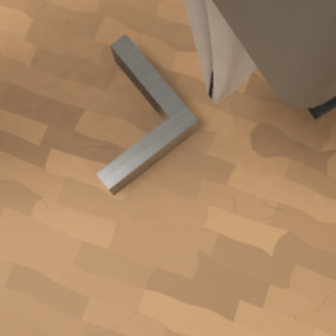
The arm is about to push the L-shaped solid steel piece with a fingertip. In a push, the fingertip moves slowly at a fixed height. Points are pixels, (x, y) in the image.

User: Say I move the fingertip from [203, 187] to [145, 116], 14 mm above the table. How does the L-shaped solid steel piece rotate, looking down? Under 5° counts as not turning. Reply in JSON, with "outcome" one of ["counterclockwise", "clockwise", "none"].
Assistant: {"outcome": "none"}
